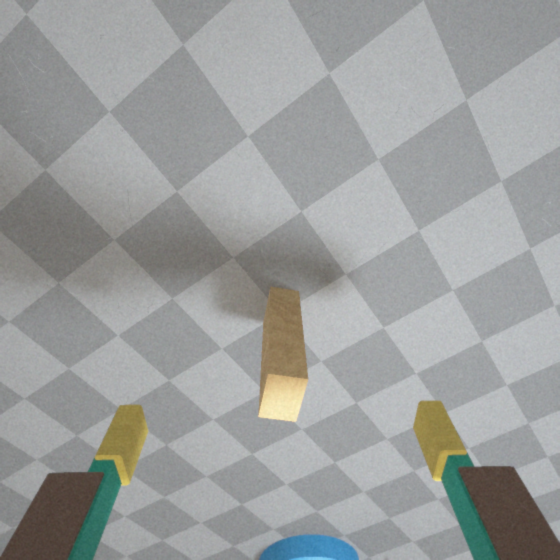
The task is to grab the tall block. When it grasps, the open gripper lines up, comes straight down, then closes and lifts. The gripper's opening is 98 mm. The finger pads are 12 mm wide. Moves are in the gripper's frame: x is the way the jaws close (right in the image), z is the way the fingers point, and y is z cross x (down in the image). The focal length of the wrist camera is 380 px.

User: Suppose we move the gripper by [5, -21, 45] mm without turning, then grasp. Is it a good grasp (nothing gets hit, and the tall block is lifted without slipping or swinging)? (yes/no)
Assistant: no

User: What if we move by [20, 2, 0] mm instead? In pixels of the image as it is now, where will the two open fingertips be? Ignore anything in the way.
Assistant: [202, 422] and [469, 418]
